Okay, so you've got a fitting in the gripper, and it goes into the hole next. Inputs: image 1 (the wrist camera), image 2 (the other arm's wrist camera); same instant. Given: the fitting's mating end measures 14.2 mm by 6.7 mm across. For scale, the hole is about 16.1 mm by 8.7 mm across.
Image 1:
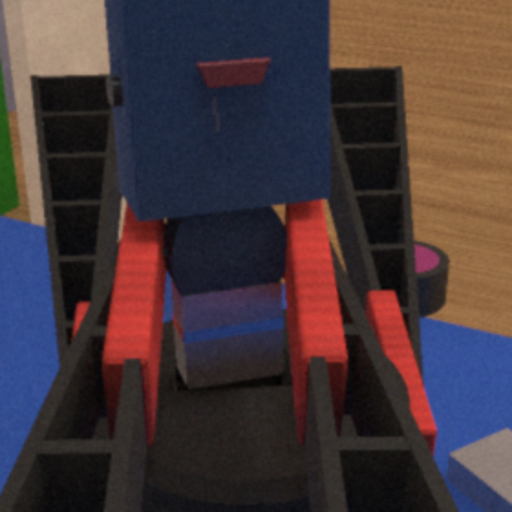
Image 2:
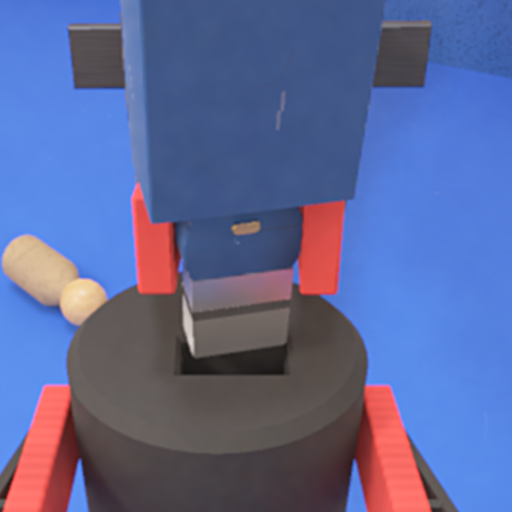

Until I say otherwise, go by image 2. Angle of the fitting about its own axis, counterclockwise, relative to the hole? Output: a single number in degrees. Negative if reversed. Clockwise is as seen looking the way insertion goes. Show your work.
Across its tip, its midline runs from (190, 343) to (277, 330)
Matched to the hole, that would run from (189, 336) to (279, 337)
So it's rolled about 13° counterclockwise
Final answer: 13

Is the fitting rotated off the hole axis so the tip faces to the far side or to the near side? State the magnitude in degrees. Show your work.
Tip at (234, 336)
30 mm back along its center line: (241, 154)
If it were straight, that would be at (237, 140)
The difference has a component of 12.4 px to the near side
At about 3.3 px/mm, that's 12.4 / 3.3 = 3.8 mm
Its tail end leans asin(3.8 / 30) = 7° that way, so its tip points to the far side
Final answer: 7° to the far side

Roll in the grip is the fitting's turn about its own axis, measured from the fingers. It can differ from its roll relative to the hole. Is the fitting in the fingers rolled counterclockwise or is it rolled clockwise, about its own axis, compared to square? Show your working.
Across its tip, its midline runs from (190, 343) to (277, 330)
Square in the fingers, that would run from (189, 335) to (279, 338)
So it's rolled about 15° counterclockwise
Final answer: counterclockwise

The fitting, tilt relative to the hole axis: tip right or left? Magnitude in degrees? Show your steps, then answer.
Tip at (234, 336)
30 mm back along its center line: (241, 154)
If it were straight, that would be at (237, 140)
The difference has a component of 4.0 px right
At about 8.03 px/mm, that's 4.0 / 8.03 = 0.5 mm
Its tail end leans asin(0.5 / 30) = 1° that way, so its tip points left
Final answer: 1° left

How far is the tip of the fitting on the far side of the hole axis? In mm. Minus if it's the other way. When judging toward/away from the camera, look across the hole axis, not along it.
2.7

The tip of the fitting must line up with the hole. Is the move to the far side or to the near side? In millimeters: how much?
2.7 mm to the near side
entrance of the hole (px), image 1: (229, 368)
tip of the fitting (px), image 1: (230, 371)
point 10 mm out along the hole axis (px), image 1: (228, 309)
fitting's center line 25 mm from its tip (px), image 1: (223, 205)
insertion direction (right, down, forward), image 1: [0.01, 0.88, 0.47]
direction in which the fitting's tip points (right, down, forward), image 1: [0.03, 0.93, 0.36]
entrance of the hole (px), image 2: (234, 354)
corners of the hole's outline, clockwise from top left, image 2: (181, 337), (286, 337), (290, 372), (179, 372)
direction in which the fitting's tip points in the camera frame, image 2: [-0.01, 0.64, 0.77]
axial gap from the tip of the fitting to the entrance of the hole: 1.3 mm
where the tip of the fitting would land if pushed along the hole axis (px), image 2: (234, 343)
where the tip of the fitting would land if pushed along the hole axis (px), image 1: (230, 378)
